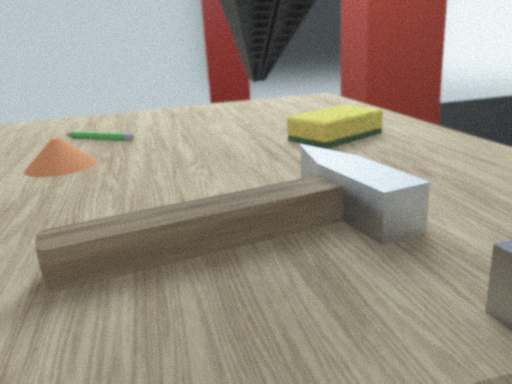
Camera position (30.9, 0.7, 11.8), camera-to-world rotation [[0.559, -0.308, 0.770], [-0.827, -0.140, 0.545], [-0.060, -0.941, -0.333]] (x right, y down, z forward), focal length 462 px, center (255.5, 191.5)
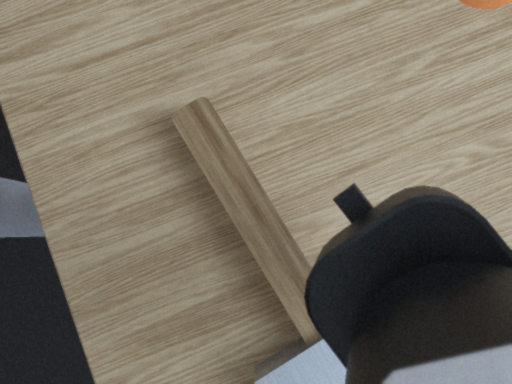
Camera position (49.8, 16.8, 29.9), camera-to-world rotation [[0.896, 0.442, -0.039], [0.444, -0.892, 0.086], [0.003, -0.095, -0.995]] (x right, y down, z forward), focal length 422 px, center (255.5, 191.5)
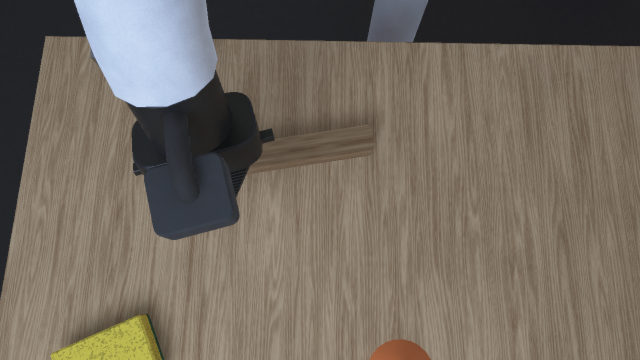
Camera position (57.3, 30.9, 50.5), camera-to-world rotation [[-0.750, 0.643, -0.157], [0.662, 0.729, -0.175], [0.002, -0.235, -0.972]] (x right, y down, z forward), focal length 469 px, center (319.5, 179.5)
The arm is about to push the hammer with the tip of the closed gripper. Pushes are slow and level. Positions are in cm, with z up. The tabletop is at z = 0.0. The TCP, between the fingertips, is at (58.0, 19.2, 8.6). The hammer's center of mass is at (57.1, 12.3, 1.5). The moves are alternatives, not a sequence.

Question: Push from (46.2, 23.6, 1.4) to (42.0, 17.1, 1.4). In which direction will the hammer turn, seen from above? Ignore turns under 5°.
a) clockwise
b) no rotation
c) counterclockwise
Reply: c

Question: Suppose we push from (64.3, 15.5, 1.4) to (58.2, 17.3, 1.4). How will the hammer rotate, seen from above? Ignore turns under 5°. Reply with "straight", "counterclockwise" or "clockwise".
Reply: counterclockwise
